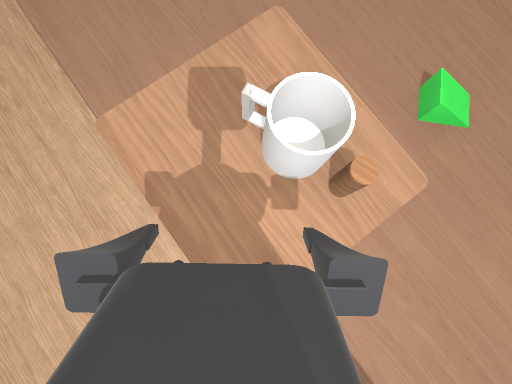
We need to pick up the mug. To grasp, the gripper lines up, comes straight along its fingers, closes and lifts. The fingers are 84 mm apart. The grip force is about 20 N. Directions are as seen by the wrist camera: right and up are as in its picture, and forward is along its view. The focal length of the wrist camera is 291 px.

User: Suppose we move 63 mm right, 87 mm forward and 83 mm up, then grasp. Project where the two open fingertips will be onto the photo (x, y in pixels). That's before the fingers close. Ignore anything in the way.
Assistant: [264, 121] and [358, 124]

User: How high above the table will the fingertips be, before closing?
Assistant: 87 mm

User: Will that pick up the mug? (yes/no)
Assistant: yes

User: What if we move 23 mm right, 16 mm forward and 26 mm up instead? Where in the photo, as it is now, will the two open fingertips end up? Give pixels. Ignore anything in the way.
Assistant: [204, 184] and [335, 187]

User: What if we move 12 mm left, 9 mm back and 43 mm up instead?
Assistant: [132, 152] and [284, 157]
